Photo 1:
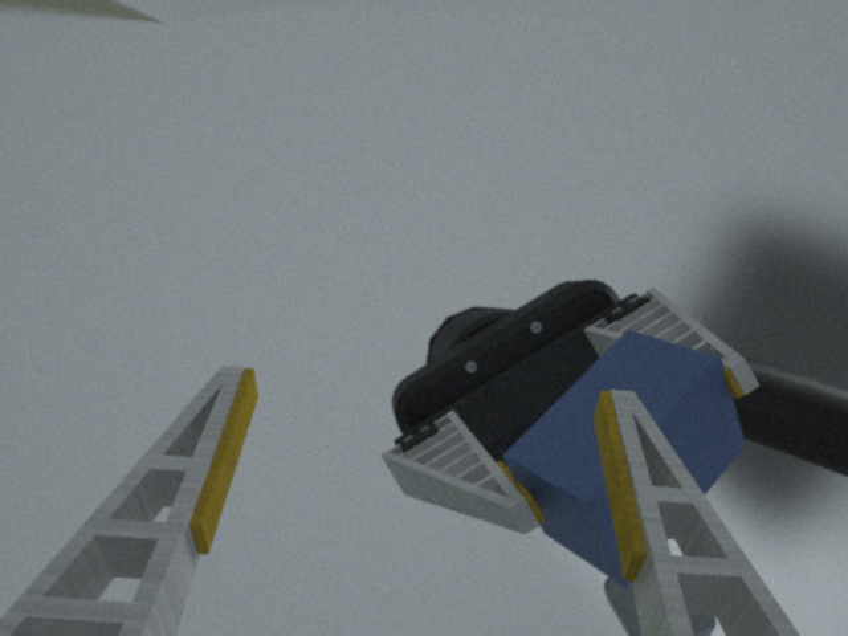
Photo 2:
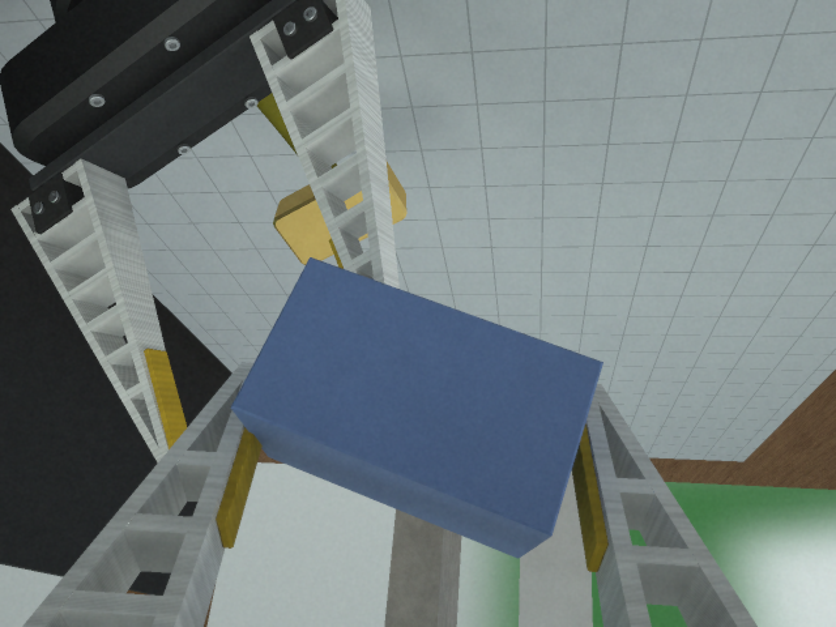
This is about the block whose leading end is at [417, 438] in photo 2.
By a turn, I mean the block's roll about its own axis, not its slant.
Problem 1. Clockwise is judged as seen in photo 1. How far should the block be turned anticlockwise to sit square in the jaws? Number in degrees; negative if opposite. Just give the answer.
-18
